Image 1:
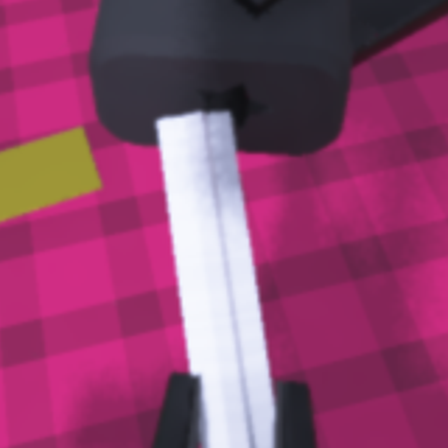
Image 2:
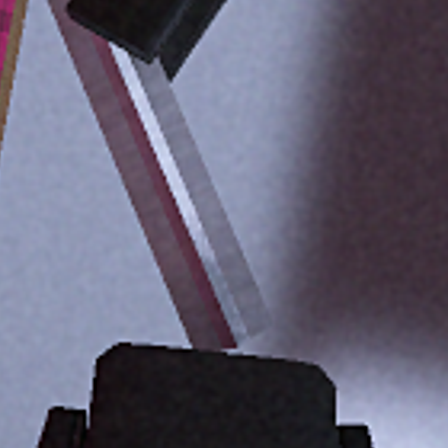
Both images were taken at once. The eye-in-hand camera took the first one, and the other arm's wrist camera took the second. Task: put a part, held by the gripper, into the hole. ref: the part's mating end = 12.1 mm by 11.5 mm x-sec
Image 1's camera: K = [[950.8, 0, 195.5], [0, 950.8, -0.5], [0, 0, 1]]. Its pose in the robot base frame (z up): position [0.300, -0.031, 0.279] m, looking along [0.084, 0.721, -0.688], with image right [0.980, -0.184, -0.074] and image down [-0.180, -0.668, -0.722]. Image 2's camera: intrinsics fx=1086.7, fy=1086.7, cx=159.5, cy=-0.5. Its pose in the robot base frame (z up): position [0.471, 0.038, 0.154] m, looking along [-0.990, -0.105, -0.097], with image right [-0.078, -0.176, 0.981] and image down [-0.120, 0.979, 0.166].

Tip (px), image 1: (191, 118)
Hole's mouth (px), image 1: (229, 106)
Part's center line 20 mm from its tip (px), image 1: (208, 242)
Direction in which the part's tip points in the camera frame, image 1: [-0.14, -0.96, 0.22]
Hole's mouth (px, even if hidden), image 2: (225, 363)
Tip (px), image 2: (235, 342)
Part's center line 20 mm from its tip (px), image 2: (180, 213)
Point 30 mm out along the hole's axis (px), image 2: (242, 152)
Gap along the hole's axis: 0.34 cm
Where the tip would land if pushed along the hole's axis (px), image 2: (233, 367)
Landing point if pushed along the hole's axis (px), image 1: (192, 100)
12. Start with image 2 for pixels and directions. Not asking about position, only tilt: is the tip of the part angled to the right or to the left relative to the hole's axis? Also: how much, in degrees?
29° right
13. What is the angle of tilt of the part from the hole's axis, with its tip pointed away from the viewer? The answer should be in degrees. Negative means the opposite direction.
12
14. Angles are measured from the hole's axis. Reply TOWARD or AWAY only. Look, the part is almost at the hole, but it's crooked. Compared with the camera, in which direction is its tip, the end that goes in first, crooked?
AWAY
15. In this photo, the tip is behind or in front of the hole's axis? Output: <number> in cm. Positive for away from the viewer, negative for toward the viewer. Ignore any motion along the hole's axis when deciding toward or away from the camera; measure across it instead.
0.61
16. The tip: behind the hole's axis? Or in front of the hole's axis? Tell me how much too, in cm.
0.61 cm behind
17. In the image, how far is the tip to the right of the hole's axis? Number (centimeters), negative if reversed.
0.13
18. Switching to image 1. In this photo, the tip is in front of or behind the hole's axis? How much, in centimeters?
0.07 cm in front
